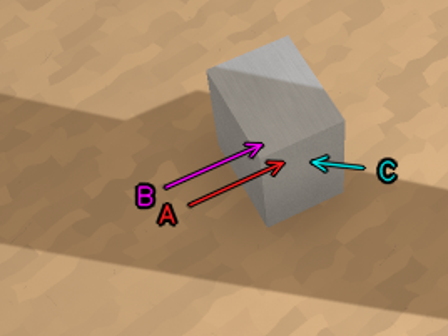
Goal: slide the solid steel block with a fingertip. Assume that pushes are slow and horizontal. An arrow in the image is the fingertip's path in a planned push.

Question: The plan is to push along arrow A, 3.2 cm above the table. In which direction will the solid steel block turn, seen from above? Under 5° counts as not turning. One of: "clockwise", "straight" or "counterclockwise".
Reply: counterclockwise
